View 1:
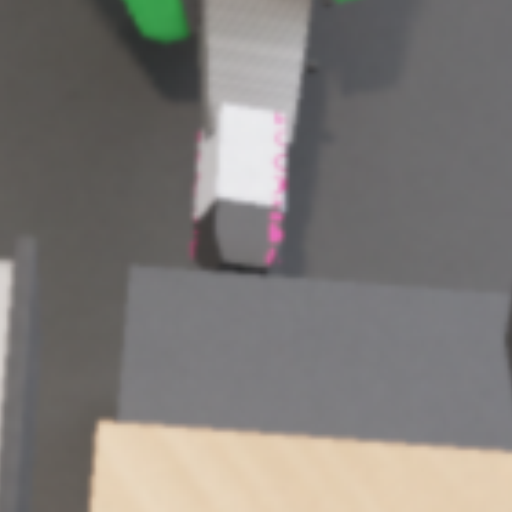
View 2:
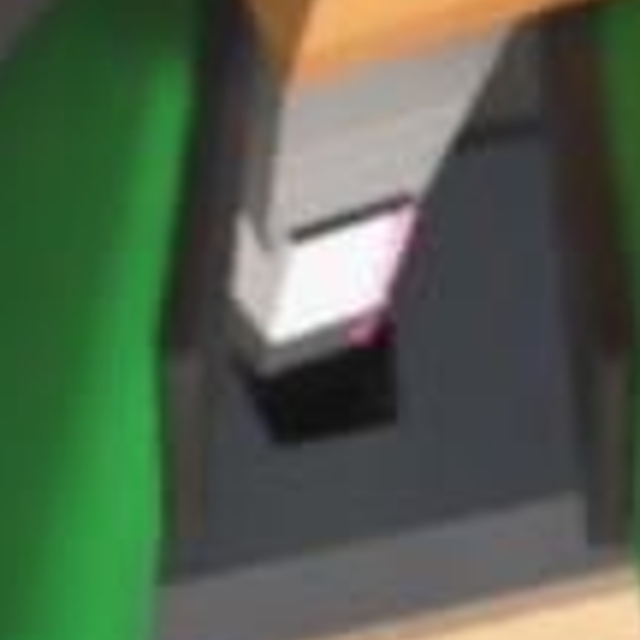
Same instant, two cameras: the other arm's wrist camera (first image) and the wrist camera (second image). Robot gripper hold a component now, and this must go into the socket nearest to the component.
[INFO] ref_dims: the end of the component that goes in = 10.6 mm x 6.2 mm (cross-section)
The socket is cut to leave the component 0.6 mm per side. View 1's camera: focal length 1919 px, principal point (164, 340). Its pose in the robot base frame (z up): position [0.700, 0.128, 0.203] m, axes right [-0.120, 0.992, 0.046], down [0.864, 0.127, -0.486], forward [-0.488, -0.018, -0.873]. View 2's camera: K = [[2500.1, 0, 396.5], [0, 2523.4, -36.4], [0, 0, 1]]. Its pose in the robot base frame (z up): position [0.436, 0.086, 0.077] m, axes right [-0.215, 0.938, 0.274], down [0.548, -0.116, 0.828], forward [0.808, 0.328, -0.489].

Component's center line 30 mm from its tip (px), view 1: (251, 64)

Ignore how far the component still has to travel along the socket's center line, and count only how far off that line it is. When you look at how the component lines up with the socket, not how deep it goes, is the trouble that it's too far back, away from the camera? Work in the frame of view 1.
Yes

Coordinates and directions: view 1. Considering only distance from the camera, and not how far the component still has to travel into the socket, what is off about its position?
It is too far from the camera
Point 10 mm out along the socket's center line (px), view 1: (268, 253)
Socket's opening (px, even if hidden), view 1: (265, 328)
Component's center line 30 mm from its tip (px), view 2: (356, 107)
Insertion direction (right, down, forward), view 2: [-0.16, 0.54, 0.83]
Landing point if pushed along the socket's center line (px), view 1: (238, 330)

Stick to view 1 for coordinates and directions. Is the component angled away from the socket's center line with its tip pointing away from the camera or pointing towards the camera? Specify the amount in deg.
0 degrees

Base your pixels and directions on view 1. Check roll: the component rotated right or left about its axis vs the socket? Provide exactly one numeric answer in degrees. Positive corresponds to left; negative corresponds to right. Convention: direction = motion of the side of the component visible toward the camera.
-8

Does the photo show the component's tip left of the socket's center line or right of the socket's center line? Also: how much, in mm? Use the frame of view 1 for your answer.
Left, 3.1 mm
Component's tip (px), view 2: (291, 333)
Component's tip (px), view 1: (241, 273)
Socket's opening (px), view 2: (322, 383)
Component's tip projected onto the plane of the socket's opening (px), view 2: (277, 380)
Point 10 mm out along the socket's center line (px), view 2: (343, 321)
